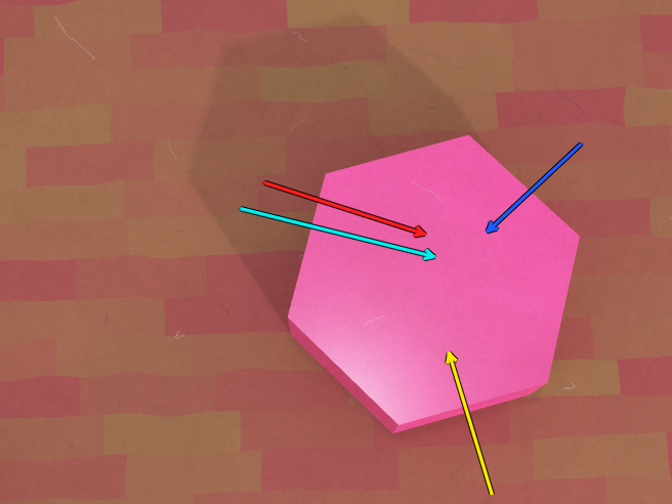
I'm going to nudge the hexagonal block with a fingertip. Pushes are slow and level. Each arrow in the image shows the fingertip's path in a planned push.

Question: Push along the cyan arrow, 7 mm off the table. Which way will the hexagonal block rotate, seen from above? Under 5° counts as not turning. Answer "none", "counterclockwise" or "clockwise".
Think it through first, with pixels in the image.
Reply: The push goes from (241, 208) to (433, 256).
In the image, it goes mostly right.
The center of mass is at (429, 287). Projected to the push's height, it's at (427, 293).
The push's line passes above the center of mass.
Pushing right, above the center of mass, turns it clockwise.
Answer: clockwise
